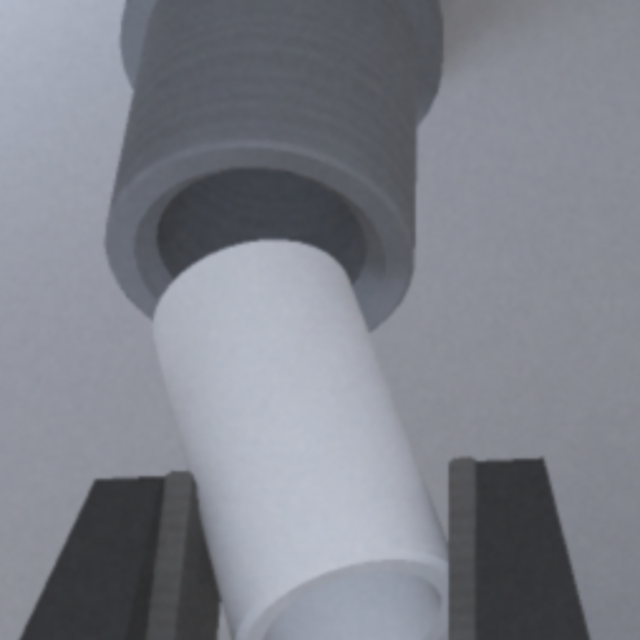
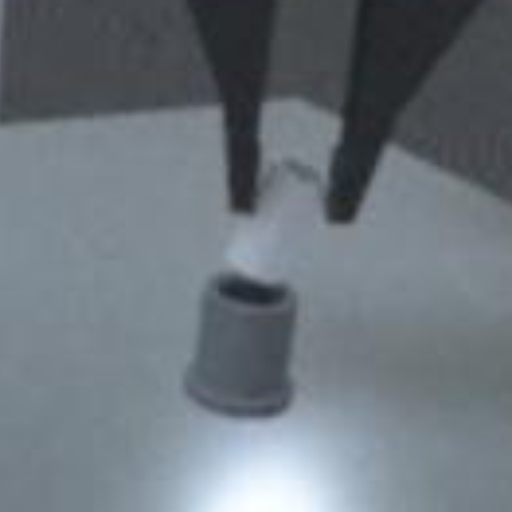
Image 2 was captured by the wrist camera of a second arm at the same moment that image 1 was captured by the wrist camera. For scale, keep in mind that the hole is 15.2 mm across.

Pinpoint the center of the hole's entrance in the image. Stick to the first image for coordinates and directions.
(260, 260)
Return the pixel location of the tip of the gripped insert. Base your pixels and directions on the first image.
(254, 314)
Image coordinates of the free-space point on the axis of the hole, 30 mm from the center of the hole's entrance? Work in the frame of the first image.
(222, 614)
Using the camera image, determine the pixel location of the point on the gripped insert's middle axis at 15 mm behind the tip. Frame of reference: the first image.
(306, 480)
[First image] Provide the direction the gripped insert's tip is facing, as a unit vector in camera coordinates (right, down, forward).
[-0.31, -0.71, 0.63]
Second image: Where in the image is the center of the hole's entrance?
(251, 289)
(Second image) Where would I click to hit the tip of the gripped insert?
(254, 266)
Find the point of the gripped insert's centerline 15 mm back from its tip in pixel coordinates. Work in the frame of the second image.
(281, 212)
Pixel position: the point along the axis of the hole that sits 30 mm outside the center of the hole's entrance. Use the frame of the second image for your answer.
(267, 170)
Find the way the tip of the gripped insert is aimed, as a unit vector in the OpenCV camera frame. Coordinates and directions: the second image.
[-0.32, 0.84, 0.43]
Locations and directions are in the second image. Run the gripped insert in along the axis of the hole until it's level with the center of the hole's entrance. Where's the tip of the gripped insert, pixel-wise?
(251, 289)
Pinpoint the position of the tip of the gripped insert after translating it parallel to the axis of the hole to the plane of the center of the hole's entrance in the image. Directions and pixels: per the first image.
(260, 255)
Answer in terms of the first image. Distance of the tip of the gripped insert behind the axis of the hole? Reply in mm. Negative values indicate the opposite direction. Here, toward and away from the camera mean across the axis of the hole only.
-0.5
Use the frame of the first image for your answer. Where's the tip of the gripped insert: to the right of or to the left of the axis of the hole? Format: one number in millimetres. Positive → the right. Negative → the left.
0.0
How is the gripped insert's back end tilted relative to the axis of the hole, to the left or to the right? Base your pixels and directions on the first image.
Right
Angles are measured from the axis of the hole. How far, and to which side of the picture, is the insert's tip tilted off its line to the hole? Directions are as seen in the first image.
17° to the left
